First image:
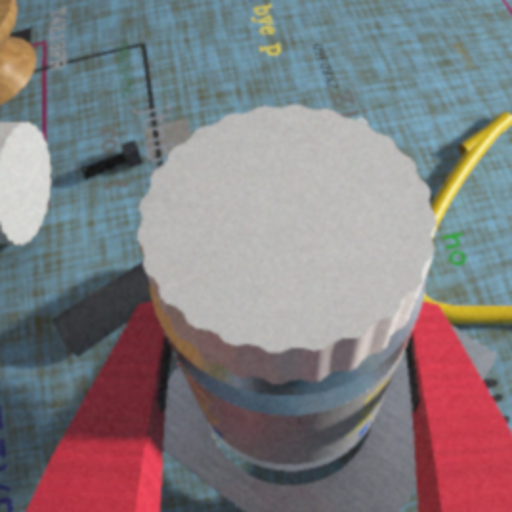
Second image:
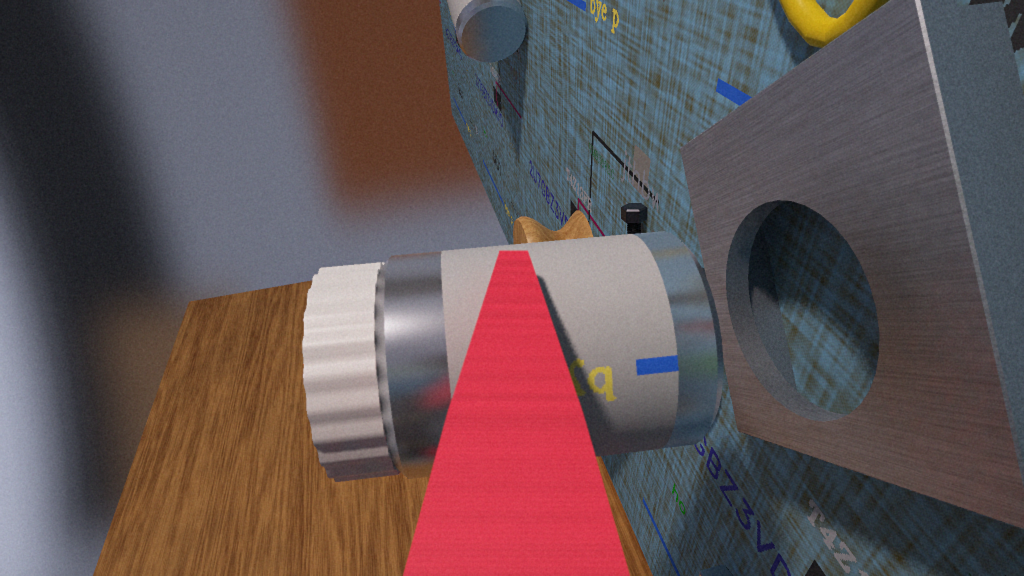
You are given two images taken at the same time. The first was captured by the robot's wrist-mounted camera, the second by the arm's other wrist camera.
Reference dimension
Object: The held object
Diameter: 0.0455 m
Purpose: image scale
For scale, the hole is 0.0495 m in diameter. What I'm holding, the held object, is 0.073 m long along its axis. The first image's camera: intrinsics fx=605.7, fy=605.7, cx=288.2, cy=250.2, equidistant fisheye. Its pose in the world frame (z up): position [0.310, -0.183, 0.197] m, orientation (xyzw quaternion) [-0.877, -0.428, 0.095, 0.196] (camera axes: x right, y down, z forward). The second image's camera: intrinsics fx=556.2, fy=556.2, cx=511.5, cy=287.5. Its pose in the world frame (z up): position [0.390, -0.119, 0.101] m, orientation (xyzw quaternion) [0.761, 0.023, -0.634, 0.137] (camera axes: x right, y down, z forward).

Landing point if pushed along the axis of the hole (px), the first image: x=289, y=402
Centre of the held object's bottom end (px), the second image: x=678, y=335
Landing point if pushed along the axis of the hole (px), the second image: x=788, y=312
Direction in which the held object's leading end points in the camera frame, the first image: [0.01, 0.53, 0.85]
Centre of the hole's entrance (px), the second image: x=788, y=310
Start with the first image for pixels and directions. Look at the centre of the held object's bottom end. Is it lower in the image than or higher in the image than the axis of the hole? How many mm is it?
0.4 mm lower
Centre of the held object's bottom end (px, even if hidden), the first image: x=289, y=383
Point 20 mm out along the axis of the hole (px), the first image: x=290, y=386
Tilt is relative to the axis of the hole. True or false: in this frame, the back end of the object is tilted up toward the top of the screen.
True
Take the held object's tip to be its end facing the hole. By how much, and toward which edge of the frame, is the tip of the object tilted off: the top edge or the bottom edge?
7° toward the bottom edge
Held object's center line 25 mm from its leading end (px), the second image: x=564, y=347
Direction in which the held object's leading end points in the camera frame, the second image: [0.99, -0.09, 0.08]
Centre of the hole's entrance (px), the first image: x=290, y=401
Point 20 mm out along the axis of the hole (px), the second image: x=706, y=327
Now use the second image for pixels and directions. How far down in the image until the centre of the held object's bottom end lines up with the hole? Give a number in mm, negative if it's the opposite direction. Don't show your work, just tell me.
-0.5
